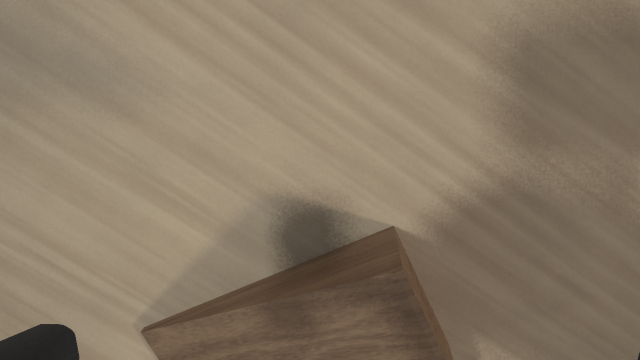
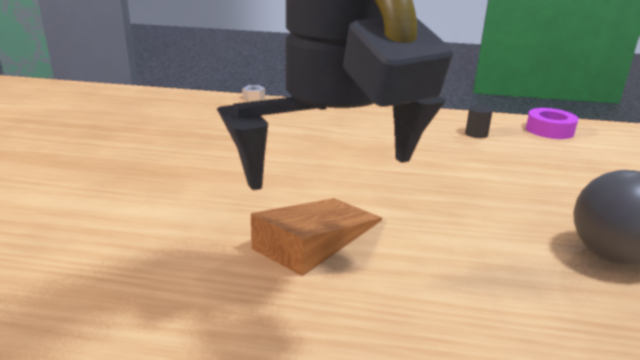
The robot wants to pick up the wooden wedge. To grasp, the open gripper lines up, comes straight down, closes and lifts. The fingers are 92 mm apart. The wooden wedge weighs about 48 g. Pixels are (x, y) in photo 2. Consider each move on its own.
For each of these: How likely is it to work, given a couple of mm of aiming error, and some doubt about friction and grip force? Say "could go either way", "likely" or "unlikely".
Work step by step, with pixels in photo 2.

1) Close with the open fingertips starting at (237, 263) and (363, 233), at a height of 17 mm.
Way in: clear.
The fingers overlap it by 12 mm from their tips.
They meet a corner or a slope.
That's too steep for friction to hold.
Answer: unlikely

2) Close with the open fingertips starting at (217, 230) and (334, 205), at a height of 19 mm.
Way in: clear.
The fingers overlap it by 11 mm from their tips.
They meet a corner or a slope.
That's too steep for friction to hold.
Answer: unlikely

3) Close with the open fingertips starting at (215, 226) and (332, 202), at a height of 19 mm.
Way in: clear.
The fingers overlap it by 7 mm from their tips.
They meet a corner or a slope.
That's too steep for friction to hold.
Answer: unlikely

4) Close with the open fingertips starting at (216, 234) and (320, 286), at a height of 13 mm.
Way in: clear.
Between the pads: nothing. They close 10 mm to the side of it.
Answer: unlikely

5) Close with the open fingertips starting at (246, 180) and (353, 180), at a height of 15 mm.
Way in: clear.
Between the pads: nothing. They close 38 mm to the side of it.
Answer: unlikely
